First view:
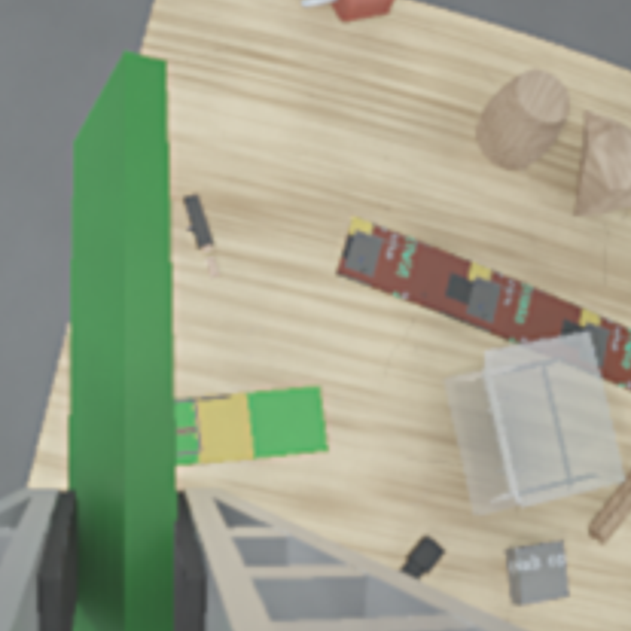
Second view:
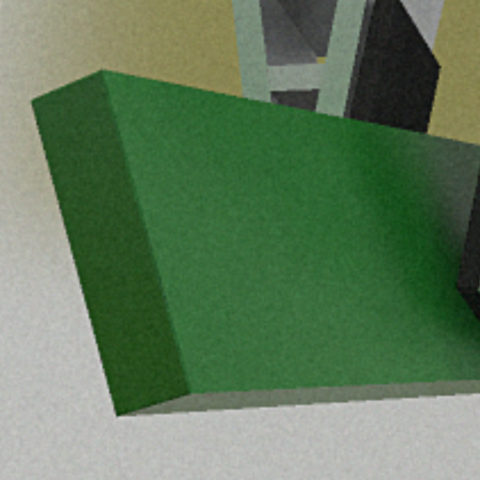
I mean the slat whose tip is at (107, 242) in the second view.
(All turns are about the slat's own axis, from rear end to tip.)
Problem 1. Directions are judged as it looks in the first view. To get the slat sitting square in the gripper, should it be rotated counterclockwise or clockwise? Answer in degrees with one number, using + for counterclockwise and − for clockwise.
+18.7

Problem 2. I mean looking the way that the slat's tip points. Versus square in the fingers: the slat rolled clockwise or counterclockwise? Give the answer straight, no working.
clockwise

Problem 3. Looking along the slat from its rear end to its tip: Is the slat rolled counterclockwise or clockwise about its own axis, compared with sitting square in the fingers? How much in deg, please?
18.7° clockwise

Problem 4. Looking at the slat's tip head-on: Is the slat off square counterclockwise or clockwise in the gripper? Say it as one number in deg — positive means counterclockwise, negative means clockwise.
+18.7

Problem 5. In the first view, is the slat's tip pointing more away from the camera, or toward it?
away
